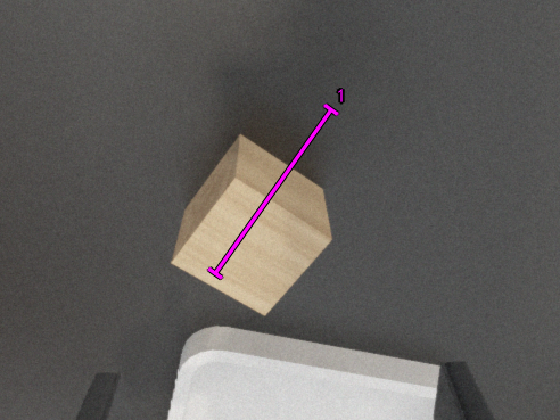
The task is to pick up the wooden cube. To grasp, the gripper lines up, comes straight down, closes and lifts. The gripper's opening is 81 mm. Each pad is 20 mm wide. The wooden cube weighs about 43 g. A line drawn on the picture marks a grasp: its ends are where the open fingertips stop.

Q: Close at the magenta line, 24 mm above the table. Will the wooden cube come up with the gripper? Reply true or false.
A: true
